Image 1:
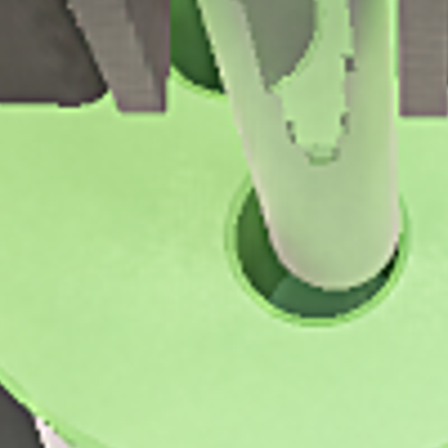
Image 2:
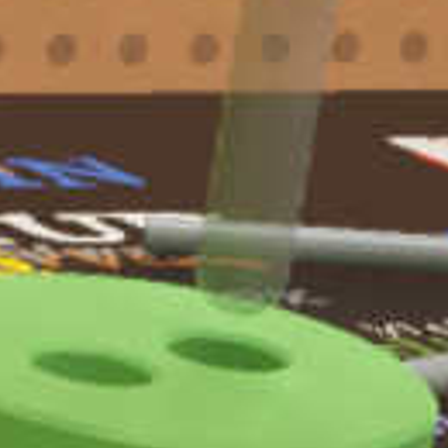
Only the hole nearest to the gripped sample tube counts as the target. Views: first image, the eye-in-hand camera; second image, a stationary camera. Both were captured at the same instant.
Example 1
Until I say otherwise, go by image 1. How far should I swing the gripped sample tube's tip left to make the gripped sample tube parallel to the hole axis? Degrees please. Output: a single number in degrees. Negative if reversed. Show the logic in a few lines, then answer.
Tip at (337, 237)
30 mm back along its center line: (317, 123)
If it were straight, that would be at (320, 124)
The difference has a component of 3.2 px left
At about 17.4 px/mm, that's 3.2 / 17.4 = 0.2 mm
Its tail end leans asin(0.2 / 30) = 0° that way
So: 0
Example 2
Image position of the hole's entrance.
(317, 235)
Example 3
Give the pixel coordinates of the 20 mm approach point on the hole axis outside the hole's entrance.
(304, 166)
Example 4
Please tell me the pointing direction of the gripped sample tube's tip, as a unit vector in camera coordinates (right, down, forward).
[-0.02, 0.13, 0.99]
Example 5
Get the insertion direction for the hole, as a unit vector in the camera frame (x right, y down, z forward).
[-0.03, 0.13, 0.99]
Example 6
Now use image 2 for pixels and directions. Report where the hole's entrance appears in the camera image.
(226, 350)
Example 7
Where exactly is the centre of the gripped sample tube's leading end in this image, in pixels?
(235, 312)
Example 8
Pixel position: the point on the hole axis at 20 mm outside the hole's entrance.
(259, 156)
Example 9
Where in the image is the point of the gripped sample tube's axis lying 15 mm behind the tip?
(260, 167)
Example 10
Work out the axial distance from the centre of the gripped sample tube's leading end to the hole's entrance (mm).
3.4
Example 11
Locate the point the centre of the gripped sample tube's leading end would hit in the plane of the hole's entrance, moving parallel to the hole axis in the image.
(229, 345)
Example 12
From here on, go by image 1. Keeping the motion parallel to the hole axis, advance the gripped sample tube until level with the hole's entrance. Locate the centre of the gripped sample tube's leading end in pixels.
(338, 248)
